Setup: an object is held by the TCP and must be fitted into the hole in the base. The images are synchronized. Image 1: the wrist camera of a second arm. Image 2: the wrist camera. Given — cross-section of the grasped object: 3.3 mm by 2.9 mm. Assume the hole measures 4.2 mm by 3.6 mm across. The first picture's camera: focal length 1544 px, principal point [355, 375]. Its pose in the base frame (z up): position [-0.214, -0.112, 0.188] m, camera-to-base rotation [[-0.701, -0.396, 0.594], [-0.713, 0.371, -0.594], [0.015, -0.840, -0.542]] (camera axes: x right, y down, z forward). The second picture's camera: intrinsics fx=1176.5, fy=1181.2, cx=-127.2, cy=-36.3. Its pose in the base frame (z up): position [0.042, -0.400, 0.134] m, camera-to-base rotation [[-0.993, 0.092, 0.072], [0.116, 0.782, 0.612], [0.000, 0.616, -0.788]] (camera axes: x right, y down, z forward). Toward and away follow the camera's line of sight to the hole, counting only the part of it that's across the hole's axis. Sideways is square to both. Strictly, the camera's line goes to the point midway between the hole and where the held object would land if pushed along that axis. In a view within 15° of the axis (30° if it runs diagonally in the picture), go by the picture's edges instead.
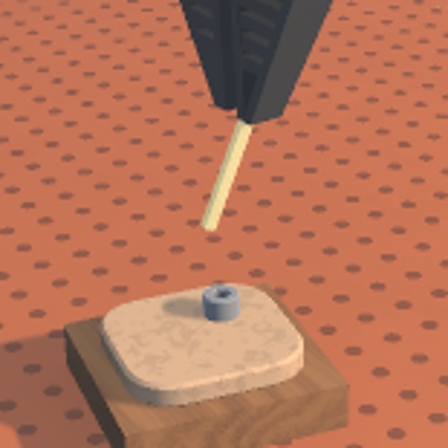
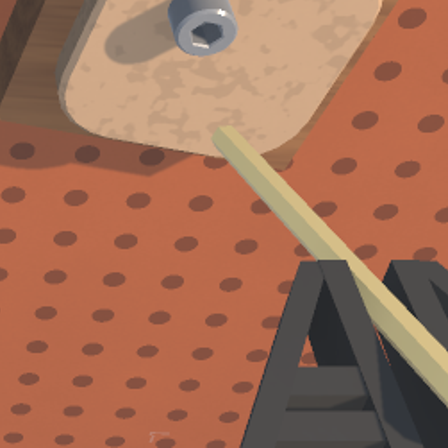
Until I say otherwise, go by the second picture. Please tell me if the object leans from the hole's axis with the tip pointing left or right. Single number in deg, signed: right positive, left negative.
-16
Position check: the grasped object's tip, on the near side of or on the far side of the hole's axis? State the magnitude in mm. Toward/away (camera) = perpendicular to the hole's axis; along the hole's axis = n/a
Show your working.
The second picture: tip at [223, 136], hole at [206, 35]
The first picture: tip at [207, 227], hole at [220, 293]
Let g be the gap along the axis, d the offset away from the second picture's camera, and s the offset to the right in the second picture
s ≈ -1.9 mm
In the second picture it looks 11.8 mm out along the axis: 0.69 g + 0.72 d + 0.01 s = 11.8
In the first picture it looks 13.9 mm out along the axis: 0.87 g - 0.41 d - 0.28 s = 13.9
Solving: g = 15.9 mm, d = 1.2 mm
So: 1.2 mm to the far side
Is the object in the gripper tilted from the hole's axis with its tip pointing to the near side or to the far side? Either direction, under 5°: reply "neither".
Far side
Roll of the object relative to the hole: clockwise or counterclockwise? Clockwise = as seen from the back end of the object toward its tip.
Counterclockwise
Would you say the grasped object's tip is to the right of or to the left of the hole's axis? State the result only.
Left
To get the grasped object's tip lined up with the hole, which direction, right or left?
Right
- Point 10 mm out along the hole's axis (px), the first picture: [219, 252]
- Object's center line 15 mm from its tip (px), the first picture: [230, 165]
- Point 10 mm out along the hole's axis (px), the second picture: [225, 90]
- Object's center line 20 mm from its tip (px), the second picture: [309, 229]
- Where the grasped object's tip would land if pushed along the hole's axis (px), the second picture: [194, 45]
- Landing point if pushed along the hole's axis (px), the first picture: [210, 293]
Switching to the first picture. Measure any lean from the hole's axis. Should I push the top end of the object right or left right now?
Left
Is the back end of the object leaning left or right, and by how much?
Right, 20°
